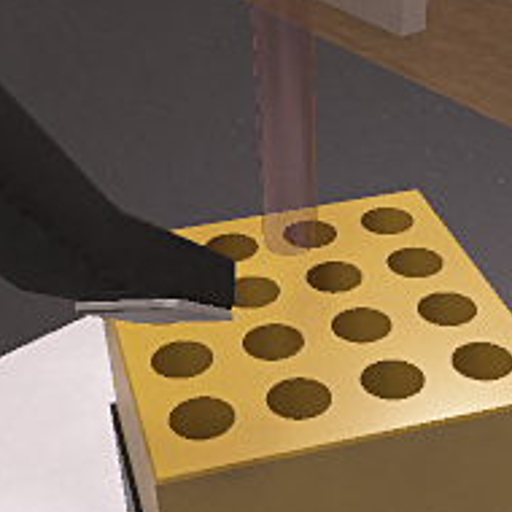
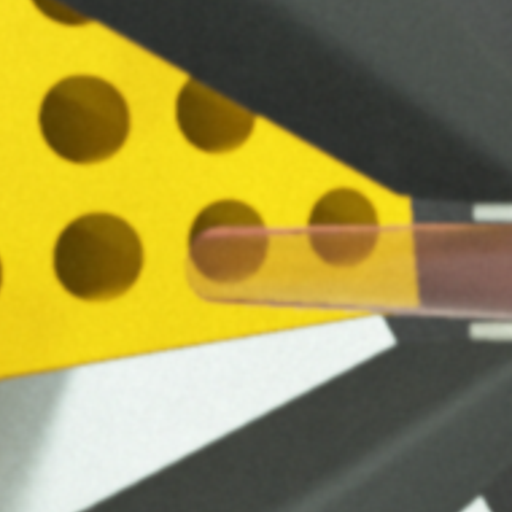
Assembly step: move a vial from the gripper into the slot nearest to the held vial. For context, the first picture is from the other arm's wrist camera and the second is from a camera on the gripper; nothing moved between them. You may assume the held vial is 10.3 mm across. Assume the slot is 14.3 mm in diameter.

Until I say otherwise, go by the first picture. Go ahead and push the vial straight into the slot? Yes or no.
Yes. It's lined up and straight, so push it straight in.
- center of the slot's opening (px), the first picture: [298, 398]
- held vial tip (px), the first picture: [290, 243]
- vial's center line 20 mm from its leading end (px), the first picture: [287, 149]
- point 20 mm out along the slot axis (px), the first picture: [296, 323]
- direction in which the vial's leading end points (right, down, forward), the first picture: [0.02, 0.79, 0.61]
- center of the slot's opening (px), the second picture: [99, 257]
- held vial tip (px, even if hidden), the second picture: [217, 265]
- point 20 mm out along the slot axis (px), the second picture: [157, 257]
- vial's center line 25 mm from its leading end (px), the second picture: [311, 267]
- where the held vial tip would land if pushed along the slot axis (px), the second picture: [93, 264]
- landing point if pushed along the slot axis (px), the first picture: [296, 401]
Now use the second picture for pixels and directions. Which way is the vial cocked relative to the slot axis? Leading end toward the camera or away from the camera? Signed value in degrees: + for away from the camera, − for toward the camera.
0
